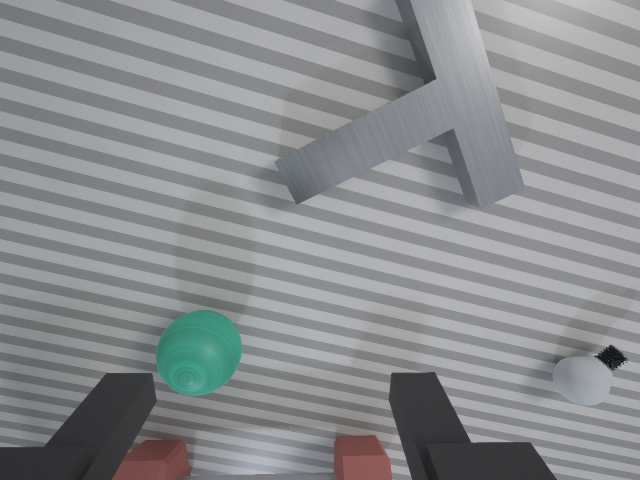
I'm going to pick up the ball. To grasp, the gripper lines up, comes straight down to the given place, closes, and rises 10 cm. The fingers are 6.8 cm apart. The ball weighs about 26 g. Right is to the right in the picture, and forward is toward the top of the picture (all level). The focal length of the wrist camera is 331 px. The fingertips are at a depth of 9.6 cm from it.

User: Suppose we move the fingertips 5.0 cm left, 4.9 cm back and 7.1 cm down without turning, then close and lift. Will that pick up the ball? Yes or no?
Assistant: Yes
